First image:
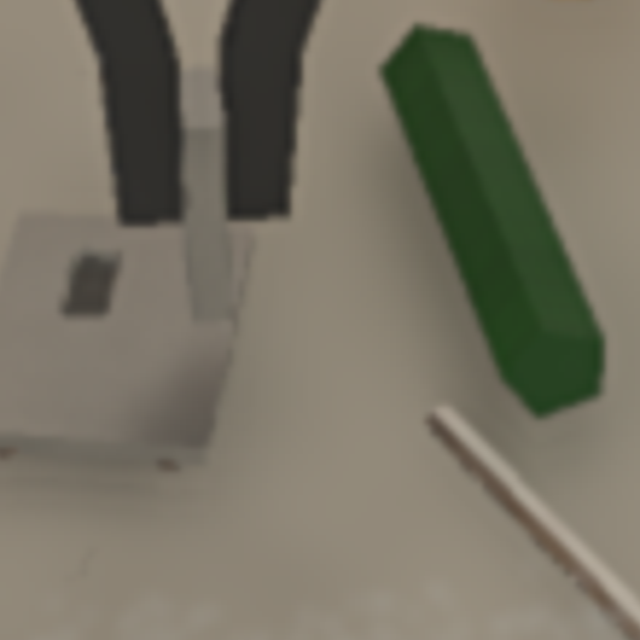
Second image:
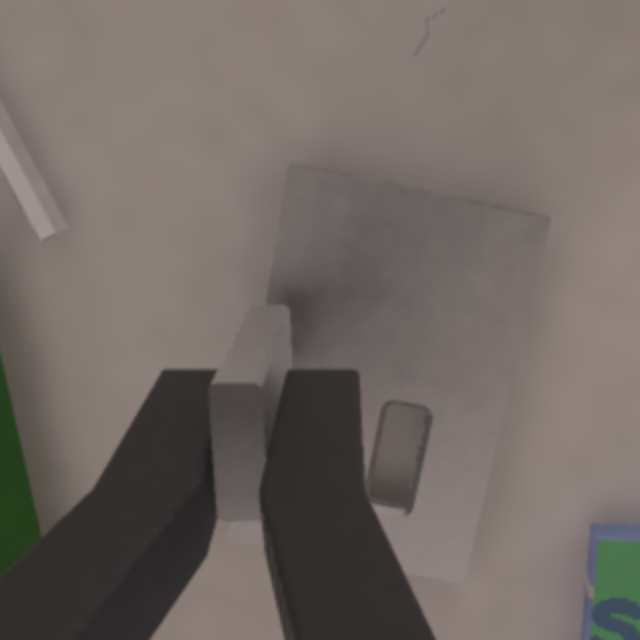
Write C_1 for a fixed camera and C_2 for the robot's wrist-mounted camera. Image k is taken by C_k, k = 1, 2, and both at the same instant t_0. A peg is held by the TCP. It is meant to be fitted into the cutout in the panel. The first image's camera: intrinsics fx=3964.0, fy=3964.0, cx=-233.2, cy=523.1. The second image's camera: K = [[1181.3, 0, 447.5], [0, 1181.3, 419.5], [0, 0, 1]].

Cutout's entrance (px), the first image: (90, 282)
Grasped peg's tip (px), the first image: (208, 290)
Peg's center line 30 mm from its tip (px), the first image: (199, 97)
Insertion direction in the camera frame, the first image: [0.07, 0.79, 0.61]
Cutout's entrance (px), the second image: (397, 459)
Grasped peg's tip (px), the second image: (271, 363)
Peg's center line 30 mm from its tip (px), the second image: (239, 453)
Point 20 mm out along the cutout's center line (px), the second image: (390, 522)
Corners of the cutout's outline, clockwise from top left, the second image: (388, 404), (428, 412), (406, 513), (367, 505)
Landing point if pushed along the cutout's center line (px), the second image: (280, 342)
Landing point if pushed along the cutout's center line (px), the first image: (208, 345)
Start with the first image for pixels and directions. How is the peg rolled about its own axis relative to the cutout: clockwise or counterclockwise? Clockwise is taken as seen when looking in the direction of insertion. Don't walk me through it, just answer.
Counterclockwise
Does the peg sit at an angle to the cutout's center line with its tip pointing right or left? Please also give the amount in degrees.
Right, 2.1°
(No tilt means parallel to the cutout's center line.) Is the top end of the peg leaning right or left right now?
Left
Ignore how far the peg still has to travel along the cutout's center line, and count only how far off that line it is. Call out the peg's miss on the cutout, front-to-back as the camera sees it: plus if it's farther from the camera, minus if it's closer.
-15.3 mm
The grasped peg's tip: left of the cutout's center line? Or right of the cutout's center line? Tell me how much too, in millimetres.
Right, 15.8 mm
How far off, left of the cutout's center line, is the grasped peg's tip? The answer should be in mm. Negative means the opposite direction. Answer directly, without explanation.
-15.8
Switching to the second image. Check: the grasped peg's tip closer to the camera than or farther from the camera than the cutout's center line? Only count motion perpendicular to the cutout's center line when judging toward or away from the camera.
Closer
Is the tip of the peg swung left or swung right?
It's swung left.
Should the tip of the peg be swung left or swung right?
It should be swung right.
